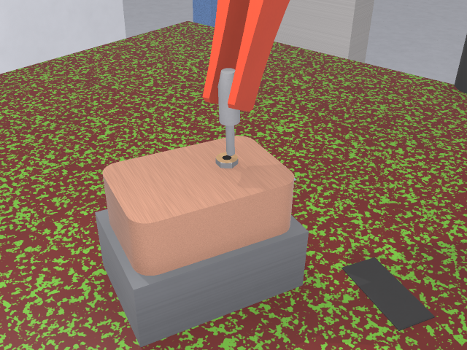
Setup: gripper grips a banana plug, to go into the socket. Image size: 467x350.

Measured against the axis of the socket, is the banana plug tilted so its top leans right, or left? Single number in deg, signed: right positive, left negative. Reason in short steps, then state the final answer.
Tip at (230, 154)
30 mm back along its center line: (229, 96)
If it were straight, that would be at (231, 94)
The difference has a component of 2.4 px left
At about 2.28 px/mm, that's 2.4 / 2.28 = 1.1 mm
Its top leans asin(1.1 / 30) = 2° that way, so its tip points right
Answer: -2
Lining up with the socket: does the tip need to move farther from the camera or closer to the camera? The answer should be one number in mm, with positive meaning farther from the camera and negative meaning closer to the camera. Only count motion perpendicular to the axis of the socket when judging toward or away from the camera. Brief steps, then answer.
Tip at (230, 154), socket at (226, 157)
Gap along the axis ≈ 2.2 mm
Pushed straight in, it lands at (230, 158)
Its miss has a component of 0.8 px closer to the camera
Scale that way ≈ 1.04 px/mm
Offset = 0.8 / 1.04 = 0.8 mm
Answer: 0.8
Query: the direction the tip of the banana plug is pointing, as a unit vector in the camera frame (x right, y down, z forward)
[0.02, 0.82, 0.57]
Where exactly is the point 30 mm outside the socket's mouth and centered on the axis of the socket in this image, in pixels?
(227, 98)
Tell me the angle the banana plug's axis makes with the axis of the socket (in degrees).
4
